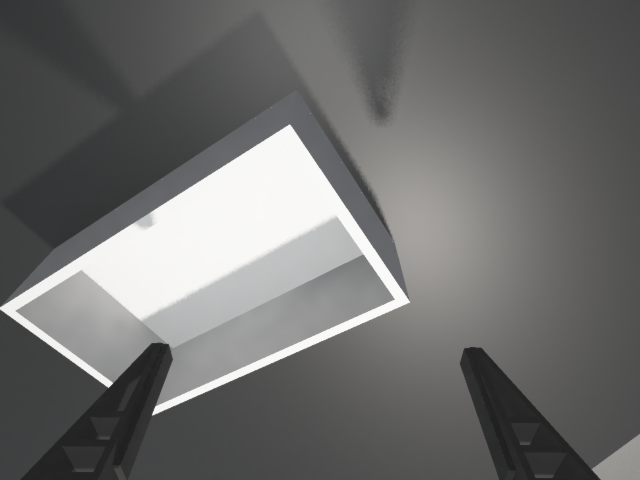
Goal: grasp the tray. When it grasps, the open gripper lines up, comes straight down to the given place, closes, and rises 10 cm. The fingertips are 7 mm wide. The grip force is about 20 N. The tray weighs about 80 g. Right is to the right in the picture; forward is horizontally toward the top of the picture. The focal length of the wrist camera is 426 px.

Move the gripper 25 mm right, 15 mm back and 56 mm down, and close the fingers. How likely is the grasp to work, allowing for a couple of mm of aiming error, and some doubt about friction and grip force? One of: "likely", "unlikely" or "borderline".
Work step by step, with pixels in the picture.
Open fingertips: [279, 272] and [478, 274]
Their height above the table: 18 mm
Way in: clear.
The fingers overlap it by 21 mm from their tips.
Width at the pads: 18 mm
Once gripped, the pads press on it about 25° from head-on.
Weight: about 80 g
Center of mass: [216, 265], 68 mm horizontally from the middle of where it's gripped
The pads can hold that.
Answer: likely
